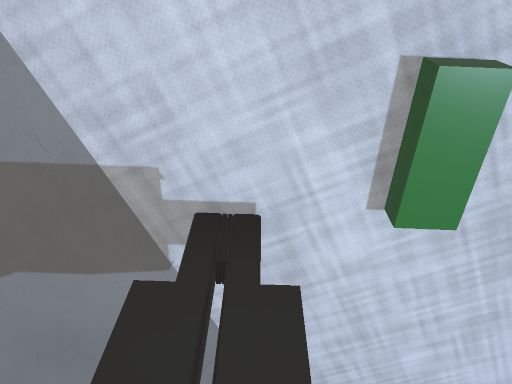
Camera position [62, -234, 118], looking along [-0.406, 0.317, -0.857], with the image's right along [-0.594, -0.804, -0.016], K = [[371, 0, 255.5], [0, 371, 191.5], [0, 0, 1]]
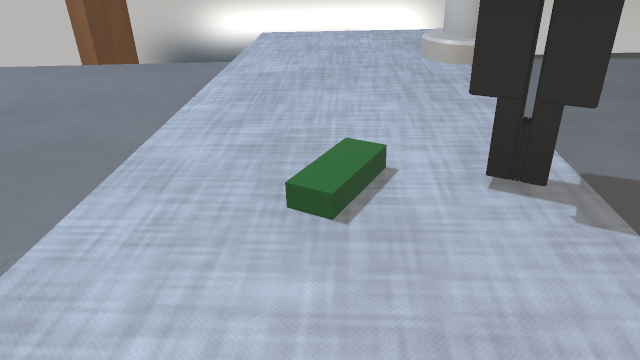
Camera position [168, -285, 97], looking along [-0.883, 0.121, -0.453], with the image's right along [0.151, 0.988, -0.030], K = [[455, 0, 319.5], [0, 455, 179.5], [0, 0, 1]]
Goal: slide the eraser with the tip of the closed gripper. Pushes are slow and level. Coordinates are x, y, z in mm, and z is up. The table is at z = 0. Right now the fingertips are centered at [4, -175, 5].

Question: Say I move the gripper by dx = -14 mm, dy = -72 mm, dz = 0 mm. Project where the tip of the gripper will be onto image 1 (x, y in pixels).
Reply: [425, 148]

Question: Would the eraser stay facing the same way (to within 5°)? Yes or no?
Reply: Yes

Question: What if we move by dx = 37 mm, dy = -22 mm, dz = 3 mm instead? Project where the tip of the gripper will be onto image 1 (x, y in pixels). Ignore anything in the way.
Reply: [206, 115]

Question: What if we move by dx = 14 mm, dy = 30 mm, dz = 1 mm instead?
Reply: [142, 239]

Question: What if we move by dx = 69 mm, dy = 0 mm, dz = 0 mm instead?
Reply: [83, 73]

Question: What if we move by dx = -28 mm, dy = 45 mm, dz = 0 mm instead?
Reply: [188, 314]
